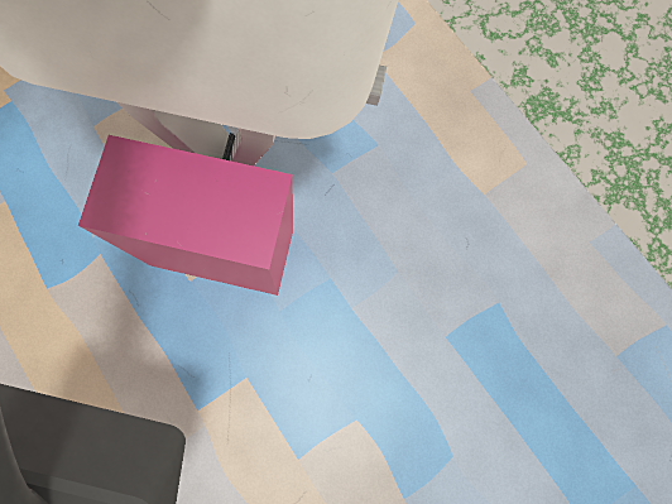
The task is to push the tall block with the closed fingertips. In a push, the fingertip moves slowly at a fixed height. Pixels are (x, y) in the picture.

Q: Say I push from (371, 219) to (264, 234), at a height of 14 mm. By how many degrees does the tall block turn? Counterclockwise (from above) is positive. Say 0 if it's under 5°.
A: 0
